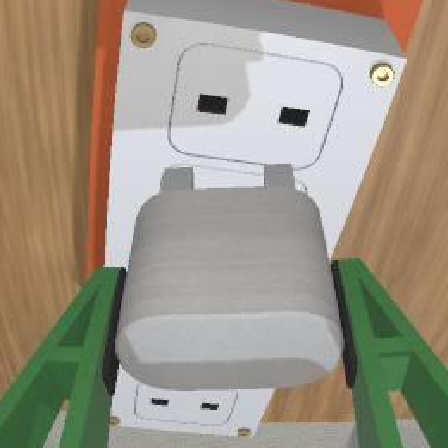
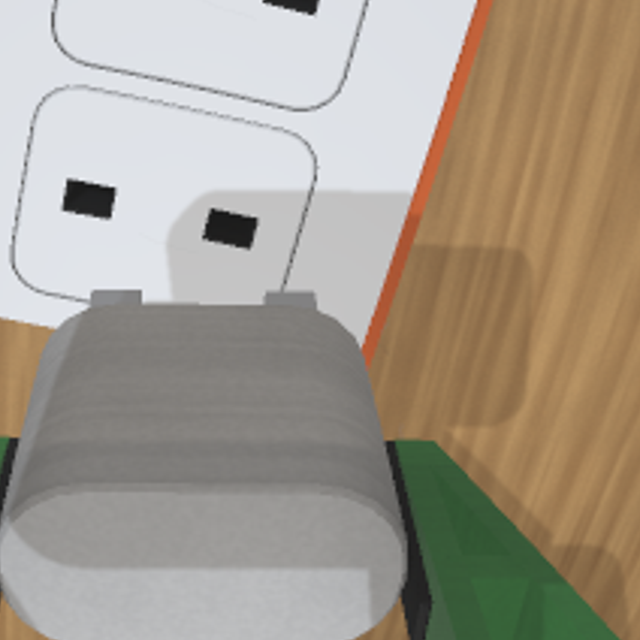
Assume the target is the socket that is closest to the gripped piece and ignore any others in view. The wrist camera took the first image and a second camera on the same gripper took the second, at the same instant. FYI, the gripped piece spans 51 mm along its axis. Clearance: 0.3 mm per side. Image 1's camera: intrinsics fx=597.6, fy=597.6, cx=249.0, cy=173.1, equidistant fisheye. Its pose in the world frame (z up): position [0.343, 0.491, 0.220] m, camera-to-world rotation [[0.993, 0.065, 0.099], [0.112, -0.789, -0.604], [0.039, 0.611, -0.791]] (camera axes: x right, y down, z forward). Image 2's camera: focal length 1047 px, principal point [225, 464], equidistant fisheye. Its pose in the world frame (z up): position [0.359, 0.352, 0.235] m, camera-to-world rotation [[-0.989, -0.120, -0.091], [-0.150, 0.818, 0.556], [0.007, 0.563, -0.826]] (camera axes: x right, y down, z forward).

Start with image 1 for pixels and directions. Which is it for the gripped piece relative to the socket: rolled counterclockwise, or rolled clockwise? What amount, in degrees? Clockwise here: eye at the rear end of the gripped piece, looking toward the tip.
counterclockwise, 12 degrees

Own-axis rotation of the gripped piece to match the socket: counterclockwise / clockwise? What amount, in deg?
clockwise, 12 degrees

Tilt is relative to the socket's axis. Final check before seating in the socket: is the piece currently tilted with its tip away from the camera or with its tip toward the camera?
It is tilted with its tip 2° away from the camera.

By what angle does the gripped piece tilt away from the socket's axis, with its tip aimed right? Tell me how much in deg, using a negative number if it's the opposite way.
0

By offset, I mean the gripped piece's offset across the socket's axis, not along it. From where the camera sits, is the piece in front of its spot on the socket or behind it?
in front
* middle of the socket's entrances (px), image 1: [253, 110]
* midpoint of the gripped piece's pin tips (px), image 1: [228, 171]
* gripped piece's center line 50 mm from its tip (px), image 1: [229, 350]
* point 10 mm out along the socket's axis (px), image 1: [255, 131]
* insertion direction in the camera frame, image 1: [-0.04, -0.61, 0.79]
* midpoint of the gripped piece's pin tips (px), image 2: [203, 302]
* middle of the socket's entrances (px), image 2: [160, 213]
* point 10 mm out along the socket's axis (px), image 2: [156, 238]
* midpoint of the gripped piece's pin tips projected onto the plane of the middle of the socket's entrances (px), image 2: [205, 223]
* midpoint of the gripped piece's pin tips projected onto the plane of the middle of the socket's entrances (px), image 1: [227, 106]

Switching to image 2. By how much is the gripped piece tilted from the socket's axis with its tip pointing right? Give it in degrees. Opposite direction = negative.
-1
